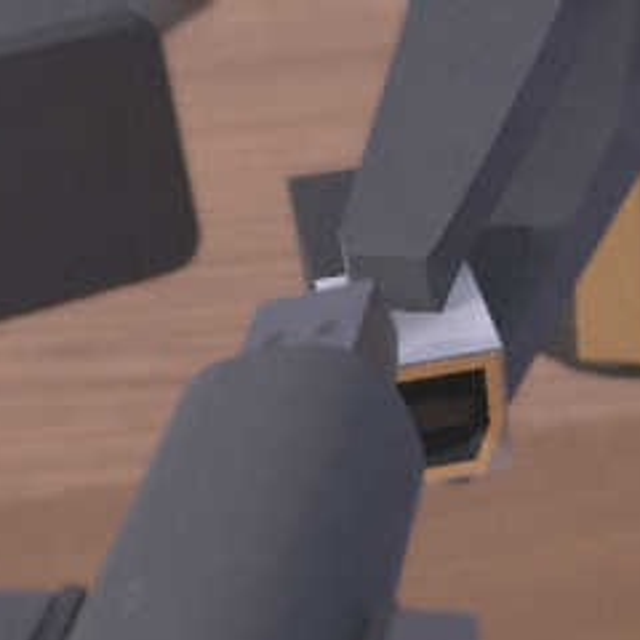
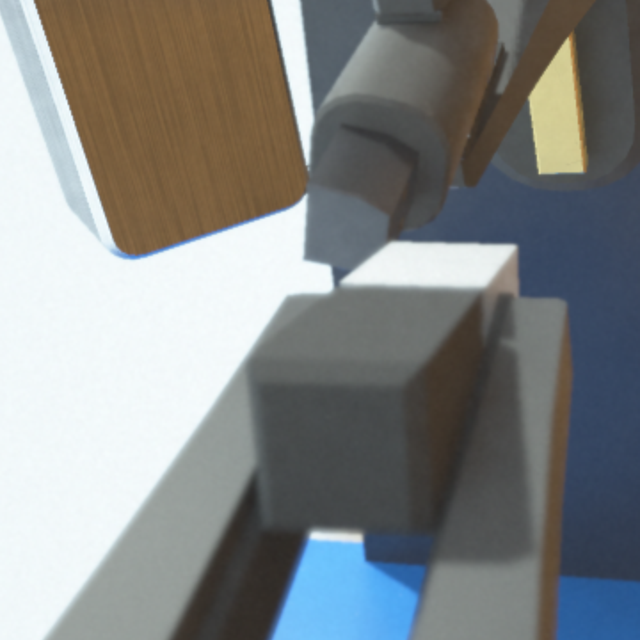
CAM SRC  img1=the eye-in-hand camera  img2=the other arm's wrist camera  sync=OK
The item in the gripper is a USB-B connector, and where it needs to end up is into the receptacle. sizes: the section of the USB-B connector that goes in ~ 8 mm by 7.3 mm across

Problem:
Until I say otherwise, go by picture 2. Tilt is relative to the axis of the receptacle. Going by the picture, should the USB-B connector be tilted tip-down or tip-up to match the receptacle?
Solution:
tip-up

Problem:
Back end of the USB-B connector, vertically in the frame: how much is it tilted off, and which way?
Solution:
19°, up

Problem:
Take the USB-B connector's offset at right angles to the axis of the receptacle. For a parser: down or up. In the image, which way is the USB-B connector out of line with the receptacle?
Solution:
up

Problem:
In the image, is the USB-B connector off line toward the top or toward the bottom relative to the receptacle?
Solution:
Toward the top

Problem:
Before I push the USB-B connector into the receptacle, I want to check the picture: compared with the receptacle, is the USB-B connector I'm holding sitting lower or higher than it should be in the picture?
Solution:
higher

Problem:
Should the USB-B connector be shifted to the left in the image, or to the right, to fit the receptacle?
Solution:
It should be shifted to the right.

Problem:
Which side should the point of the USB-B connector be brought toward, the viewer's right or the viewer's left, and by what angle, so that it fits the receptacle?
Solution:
The viewer's left, 2°
